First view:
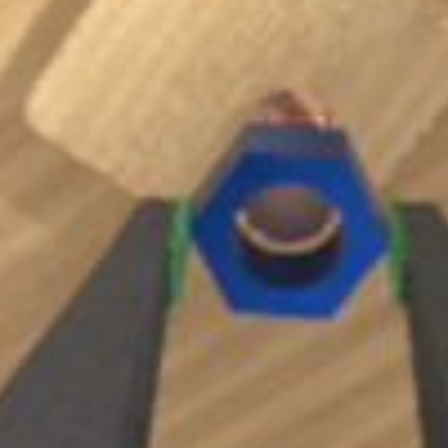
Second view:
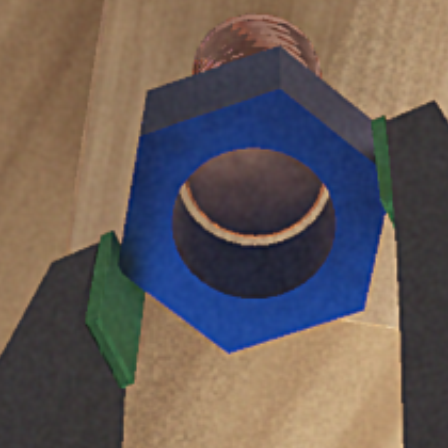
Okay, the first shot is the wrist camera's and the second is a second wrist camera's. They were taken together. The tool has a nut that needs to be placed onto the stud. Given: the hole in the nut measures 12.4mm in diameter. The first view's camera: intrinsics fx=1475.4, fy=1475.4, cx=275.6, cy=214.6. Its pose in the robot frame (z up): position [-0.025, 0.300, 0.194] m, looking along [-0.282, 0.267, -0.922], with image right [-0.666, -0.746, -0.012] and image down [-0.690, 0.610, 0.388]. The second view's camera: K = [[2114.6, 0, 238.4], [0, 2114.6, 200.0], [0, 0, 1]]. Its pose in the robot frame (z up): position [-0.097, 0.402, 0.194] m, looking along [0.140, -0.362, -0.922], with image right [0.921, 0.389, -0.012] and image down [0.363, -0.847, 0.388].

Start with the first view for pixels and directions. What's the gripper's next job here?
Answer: It's lined up and straight, so guide it straight on.
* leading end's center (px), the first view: (288, 202)
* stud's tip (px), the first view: (288, 201)
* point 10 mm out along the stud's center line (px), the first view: (287, 235)
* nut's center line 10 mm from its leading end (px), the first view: (288, 237)
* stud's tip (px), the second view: (255, 174)
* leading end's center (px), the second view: (254, 173)
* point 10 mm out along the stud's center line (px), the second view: (254, 223)
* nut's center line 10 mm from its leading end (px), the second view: (253, 223)
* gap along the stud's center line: 0 mm
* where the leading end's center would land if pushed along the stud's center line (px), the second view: (254, 173)
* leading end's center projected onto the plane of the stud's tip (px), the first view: (288, 201)

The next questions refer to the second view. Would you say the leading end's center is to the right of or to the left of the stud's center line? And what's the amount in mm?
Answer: 0 mm
